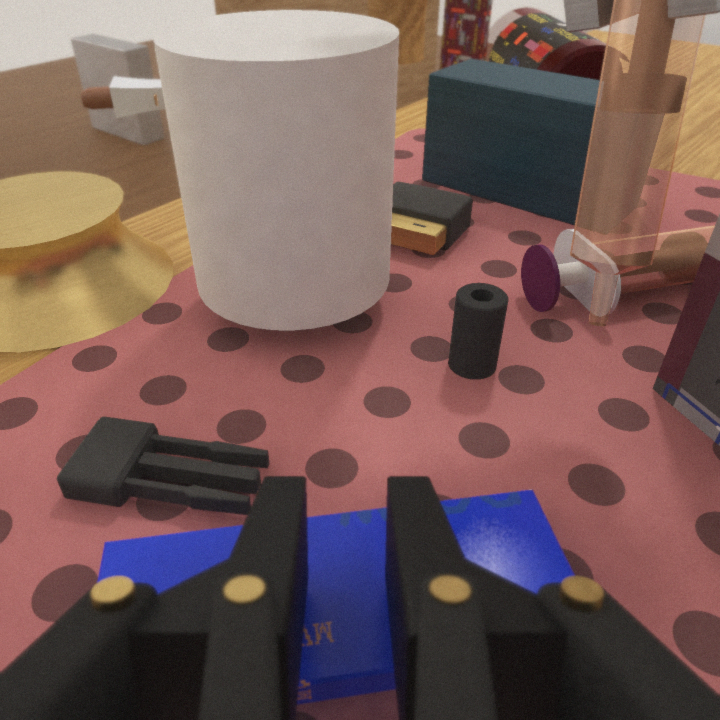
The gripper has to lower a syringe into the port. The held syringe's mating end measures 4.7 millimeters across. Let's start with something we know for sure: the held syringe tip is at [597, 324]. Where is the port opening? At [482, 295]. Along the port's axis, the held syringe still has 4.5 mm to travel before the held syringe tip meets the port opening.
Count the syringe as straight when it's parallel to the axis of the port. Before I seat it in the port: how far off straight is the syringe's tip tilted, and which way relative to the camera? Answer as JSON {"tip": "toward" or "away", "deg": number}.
{"tip": "toward", "deg": 20}
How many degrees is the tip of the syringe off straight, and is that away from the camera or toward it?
20°, toward the camera
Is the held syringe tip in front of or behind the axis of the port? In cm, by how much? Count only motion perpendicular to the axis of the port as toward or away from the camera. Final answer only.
1.09 cm in front
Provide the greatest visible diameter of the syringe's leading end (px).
18
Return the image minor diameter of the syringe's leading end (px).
4
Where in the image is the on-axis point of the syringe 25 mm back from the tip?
[619, 209]
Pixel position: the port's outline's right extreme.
[494, 297]
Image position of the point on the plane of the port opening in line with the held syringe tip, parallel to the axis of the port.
[592, 340]
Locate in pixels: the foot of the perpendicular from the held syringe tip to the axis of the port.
[484, 280]
